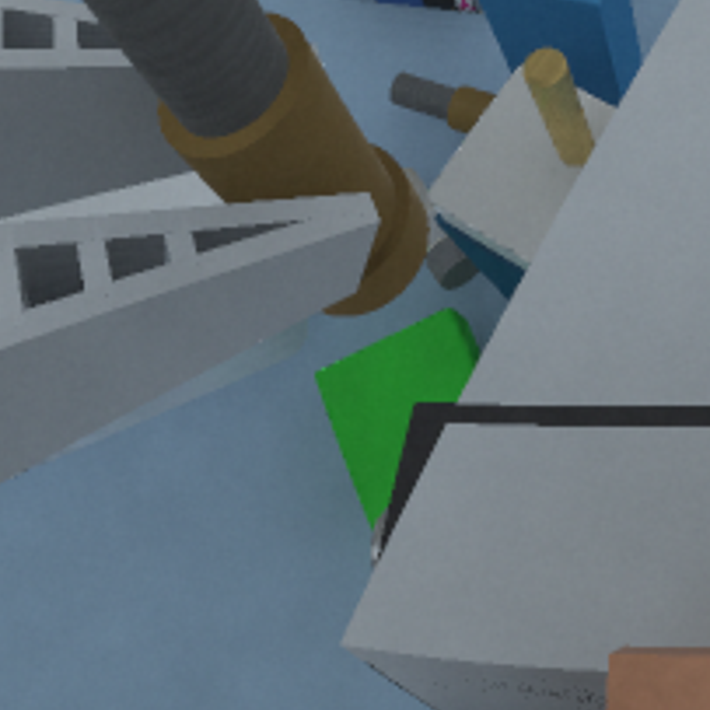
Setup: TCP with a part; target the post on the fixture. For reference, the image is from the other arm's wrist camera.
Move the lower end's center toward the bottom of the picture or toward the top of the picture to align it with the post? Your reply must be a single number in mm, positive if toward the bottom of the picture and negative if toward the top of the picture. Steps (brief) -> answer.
Lower end at [355, 242], post at [543, 64]
Gap along the axis ≈ 54.6 mm
Pushed straight on, it lands at [471, 336]
Its miss has a component of 275.9 px toward the bottom of the picture
Scale that way ≈ 4.58 px/mm
Offset = 275.9 / 4.58 = 60.2 mm
Answer: -60.2

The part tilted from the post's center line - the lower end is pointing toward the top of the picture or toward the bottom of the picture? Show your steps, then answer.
Lower end at [355, 242]
30 mm back along its center line: [259, 120]
If it were straight, that would be at [247, 147]
The difference has a component of 27.7 px toward the top of the picture
At about 8.71 px/mm, that's 27.7 / 8.71 = 3.2 mm
Its tail end leans asin(3.2 / 30) = 6° that way, so its lower end points toward the bottom of the picture
Answer: Down
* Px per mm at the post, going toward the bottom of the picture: 4.0
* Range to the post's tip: 18.9 cm
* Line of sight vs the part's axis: 34°
